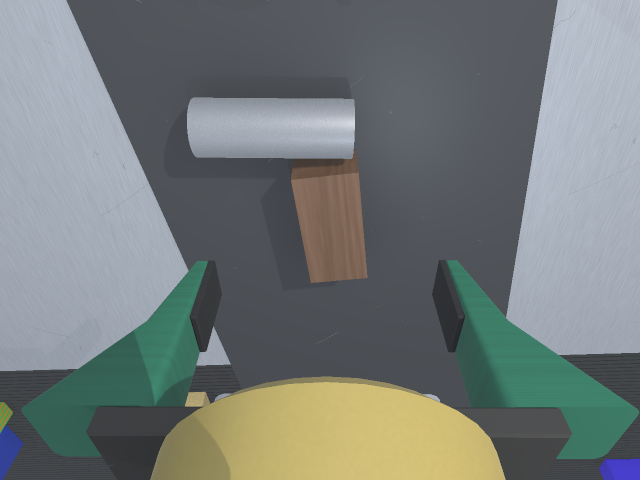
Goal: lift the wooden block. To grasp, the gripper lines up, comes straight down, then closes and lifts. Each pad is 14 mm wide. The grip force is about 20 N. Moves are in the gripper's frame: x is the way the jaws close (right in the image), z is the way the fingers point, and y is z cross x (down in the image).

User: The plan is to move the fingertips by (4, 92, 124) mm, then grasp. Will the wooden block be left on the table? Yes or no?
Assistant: No
